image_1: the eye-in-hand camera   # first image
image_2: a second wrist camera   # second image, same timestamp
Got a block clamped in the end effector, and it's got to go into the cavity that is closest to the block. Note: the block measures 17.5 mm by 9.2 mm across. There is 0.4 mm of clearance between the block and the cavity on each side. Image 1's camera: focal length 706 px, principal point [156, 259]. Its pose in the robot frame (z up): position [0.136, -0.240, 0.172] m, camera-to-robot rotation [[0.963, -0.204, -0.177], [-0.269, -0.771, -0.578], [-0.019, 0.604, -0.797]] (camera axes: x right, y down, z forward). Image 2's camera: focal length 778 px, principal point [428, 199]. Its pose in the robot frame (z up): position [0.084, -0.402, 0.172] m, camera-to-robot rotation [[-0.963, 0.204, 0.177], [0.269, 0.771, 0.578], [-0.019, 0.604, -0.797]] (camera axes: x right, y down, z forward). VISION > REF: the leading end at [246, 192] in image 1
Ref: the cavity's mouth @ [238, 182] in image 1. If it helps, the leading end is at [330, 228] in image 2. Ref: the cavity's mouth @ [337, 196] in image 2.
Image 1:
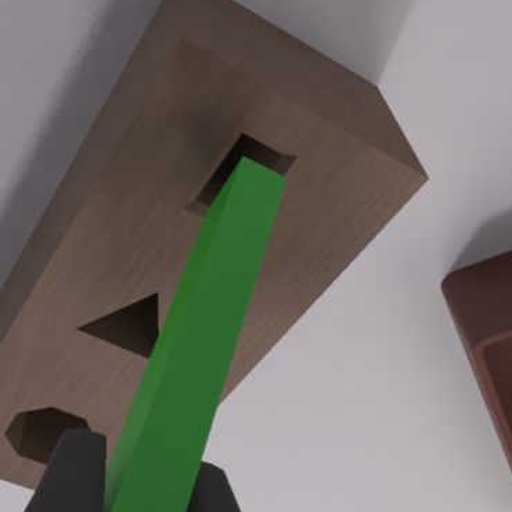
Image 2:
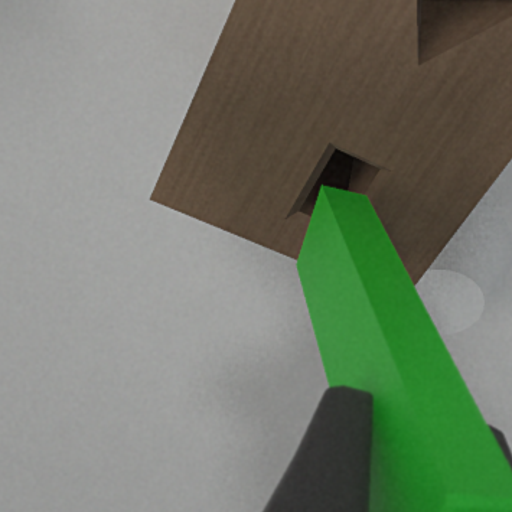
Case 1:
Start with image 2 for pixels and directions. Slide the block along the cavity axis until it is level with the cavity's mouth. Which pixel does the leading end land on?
[334, 205]
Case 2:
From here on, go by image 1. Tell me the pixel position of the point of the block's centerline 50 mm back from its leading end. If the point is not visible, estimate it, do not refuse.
[169, 411]
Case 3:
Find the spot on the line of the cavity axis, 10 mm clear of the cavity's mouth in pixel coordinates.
[242, 209]
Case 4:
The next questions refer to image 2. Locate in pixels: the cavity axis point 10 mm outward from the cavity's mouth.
[331, 227]
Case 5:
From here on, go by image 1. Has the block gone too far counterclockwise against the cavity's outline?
Yes
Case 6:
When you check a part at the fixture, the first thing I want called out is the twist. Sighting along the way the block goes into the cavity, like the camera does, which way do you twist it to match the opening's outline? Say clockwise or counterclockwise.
clockwise
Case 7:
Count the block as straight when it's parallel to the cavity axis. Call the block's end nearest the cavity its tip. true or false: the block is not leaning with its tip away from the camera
true
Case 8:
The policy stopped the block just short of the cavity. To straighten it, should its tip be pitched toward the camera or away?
Its tip should be pitched away from the camera.
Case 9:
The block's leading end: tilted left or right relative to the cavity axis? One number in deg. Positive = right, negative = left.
19
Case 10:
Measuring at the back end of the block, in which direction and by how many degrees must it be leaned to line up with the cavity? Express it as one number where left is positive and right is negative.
-19°
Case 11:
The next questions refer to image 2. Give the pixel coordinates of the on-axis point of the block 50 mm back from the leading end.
[389, 381]
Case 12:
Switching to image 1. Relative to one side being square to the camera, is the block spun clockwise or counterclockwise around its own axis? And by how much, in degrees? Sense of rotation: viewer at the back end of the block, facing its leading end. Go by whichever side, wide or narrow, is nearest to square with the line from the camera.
clockwise, 11°
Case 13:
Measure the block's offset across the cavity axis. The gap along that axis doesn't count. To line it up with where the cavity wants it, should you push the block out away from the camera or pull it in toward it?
Push out
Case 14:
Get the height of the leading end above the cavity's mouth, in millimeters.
8 mm
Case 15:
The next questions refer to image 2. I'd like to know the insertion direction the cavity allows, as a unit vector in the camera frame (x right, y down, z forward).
[0.02, -0.60, 0.80]
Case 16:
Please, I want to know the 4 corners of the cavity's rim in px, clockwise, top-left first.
[334, 153], [379, 174], [340, 235], [297, 217]
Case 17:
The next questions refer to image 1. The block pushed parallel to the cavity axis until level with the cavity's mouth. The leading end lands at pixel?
[243, 173]
